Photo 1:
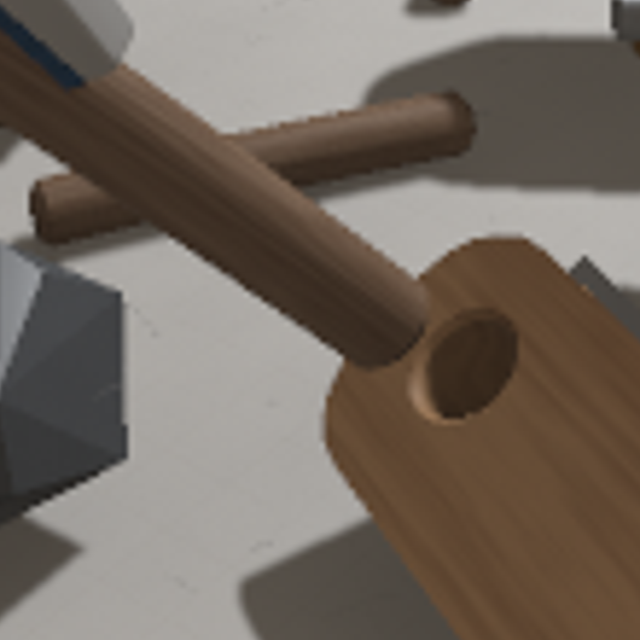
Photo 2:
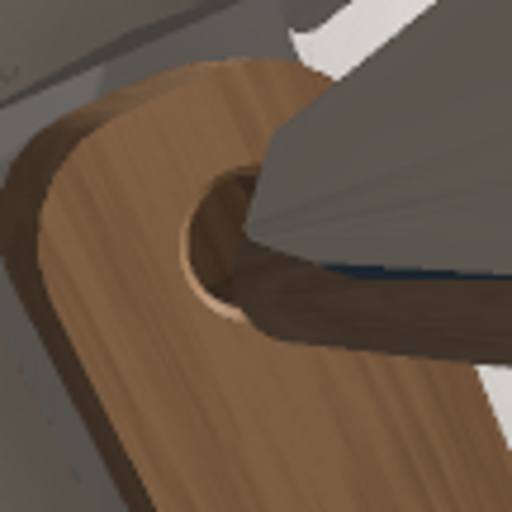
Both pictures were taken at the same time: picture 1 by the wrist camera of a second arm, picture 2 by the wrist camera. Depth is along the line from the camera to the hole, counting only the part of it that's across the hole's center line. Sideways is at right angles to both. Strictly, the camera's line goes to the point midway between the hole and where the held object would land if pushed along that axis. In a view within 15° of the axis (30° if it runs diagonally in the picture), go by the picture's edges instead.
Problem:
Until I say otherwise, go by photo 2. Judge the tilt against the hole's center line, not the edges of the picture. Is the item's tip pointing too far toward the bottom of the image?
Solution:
Yes
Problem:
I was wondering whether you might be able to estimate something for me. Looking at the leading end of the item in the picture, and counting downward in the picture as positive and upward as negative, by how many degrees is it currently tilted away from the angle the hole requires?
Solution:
+5°
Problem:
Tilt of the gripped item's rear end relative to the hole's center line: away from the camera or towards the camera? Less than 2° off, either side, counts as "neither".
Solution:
towards
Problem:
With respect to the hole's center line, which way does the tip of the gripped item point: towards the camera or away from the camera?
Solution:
away
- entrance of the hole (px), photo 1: (463, 364)
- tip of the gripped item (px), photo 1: (400, 332)
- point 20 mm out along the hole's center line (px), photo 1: (348, 272)
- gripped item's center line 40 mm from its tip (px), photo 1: (90, 111)
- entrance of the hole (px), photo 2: (256, 243)
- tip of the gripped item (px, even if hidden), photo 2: (293, 277)
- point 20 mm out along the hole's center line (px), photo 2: (347, 268)
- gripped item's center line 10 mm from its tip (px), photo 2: (326, 275)
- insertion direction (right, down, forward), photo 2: [-0.46, -0.11, 0.88]
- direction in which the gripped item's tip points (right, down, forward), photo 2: [-0.35, 0.02, 0.94]
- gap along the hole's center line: 10.7 mm
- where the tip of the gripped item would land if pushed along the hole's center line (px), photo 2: (248, 263)
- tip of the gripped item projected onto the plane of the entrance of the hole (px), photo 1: (459, 380)
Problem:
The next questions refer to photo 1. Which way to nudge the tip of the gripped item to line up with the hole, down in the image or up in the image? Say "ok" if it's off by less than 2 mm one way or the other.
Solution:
ok
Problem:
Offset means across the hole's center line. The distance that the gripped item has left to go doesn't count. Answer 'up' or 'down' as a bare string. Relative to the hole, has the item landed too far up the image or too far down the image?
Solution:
down
